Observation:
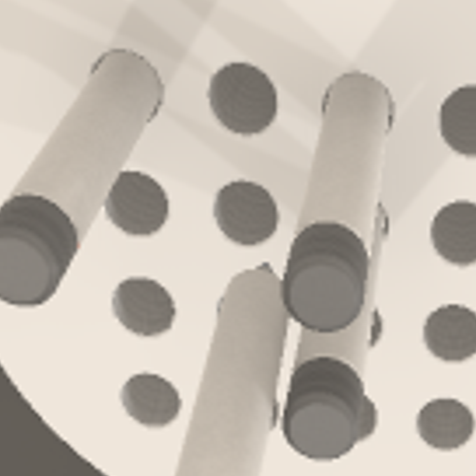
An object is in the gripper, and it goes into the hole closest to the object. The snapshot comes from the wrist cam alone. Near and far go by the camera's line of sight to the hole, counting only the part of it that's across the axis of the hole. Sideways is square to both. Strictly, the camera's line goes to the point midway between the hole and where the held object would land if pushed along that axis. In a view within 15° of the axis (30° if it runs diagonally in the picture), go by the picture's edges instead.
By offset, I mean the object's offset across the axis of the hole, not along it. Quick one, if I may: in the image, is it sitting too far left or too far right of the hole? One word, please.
right
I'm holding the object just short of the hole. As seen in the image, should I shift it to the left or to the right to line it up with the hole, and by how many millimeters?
To the left, 5 mm
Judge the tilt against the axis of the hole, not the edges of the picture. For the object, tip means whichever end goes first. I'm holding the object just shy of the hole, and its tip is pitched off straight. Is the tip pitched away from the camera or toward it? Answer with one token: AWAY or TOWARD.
AWAY
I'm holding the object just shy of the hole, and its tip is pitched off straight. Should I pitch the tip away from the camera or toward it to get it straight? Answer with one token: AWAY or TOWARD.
TOWARD
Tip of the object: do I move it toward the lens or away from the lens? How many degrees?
Toward the lens, 2°
